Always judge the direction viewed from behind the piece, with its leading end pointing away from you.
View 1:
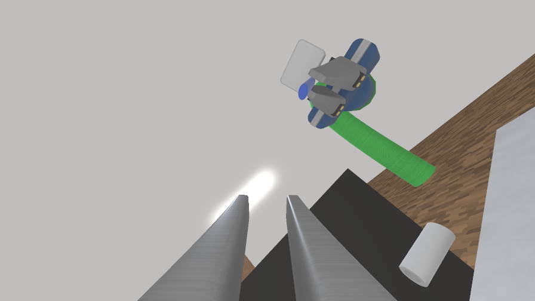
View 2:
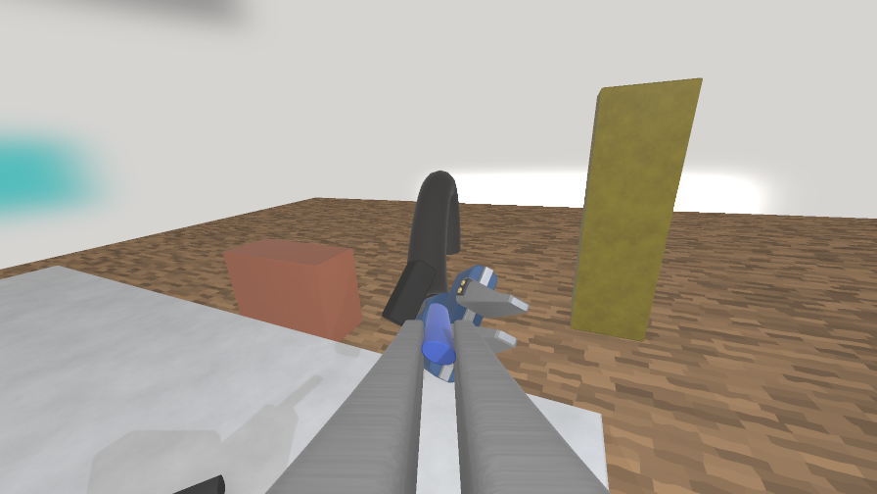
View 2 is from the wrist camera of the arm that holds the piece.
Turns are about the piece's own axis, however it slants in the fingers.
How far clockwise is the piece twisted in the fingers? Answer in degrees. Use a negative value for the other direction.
+20
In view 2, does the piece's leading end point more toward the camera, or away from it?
Away
